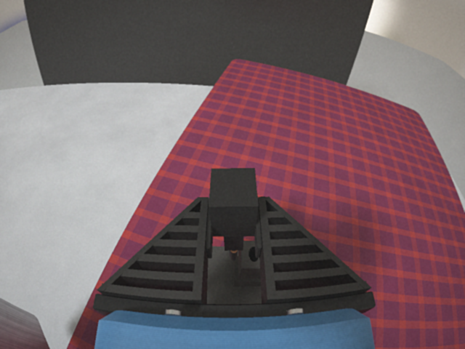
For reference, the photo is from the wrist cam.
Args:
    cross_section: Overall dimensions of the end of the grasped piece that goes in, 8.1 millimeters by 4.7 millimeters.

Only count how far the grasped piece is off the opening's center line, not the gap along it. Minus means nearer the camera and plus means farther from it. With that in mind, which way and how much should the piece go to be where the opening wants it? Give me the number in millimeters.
+3.7 mm
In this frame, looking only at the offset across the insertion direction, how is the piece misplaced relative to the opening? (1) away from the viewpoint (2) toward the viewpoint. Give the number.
2
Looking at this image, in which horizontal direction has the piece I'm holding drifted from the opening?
To the left.
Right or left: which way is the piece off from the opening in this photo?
It's off to the left.
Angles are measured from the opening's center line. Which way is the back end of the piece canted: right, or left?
It's canted left.
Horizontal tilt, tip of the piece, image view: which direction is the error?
Right
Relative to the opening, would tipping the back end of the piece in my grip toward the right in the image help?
Yes
